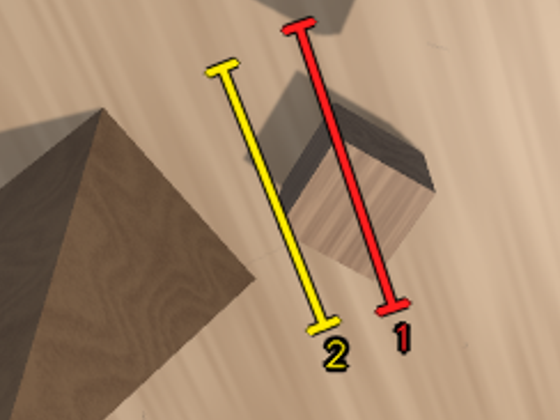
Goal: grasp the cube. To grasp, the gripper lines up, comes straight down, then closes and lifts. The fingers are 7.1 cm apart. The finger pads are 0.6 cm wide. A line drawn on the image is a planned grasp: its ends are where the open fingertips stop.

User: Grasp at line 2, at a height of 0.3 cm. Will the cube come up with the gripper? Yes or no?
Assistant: No
